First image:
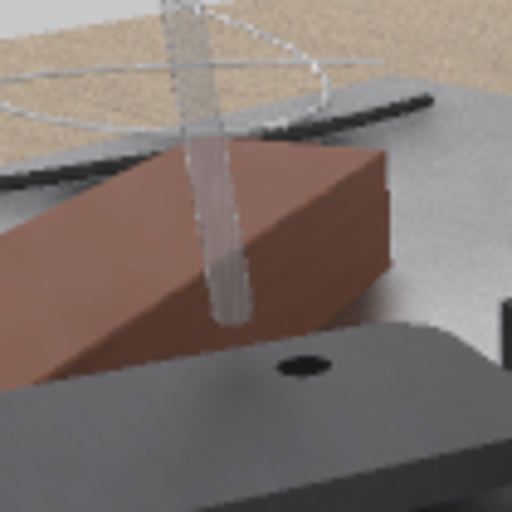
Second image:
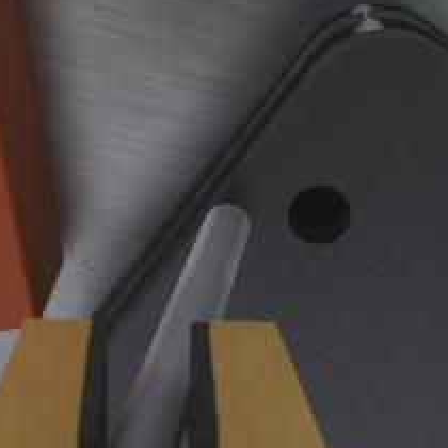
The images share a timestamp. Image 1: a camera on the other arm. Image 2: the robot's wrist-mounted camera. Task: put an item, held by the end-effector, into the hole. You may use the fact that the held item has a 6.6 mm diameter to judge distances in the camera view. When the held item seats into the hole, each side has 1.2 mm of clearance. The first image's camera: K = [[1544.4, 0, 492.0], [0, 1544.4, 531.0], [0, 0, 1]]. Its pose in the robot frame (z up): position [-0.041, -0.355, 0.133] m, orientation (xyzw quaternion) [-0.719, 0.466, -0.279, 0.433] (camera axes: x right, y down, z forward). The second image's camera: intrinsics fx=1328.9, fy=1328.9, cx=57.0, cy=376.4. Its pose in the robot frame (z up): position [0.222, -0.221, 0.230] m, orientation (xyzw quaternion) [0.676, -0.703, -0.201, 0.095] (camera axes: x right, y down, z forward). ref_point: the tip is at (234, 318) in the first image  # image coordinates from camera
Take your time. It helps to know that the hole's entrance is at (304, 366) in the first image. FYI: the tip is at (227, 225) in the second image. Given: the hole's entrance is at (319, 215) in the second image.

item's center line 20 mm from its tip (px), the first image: (214, 198)
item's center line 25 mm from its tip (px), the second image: (204, 286)
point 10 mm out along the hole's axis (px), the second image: (322, 236)
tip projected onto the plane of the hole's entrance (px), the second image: (228, 213)
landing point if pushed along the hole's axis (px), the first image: (237, 352)
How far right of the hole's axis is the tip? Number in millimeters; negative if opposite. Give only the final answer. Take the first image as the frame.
-10.8
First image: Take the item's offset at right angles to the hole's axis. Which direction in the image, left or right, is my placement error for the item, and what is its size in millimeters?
Left, 10.8 mm
